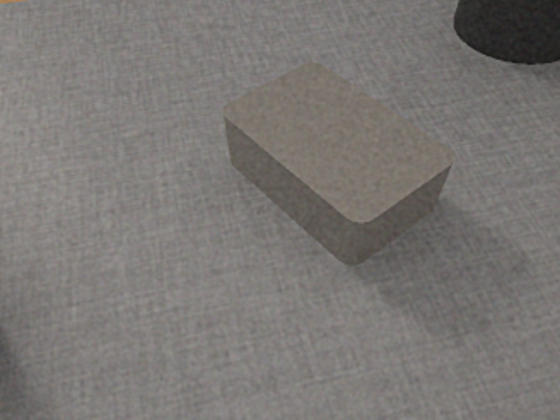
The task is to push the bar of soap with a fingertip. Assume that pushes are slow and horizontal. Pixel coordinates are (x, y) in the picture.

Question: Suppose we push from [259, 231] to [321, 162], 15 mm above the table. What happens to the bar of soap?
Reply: It slides along with almost no turn.
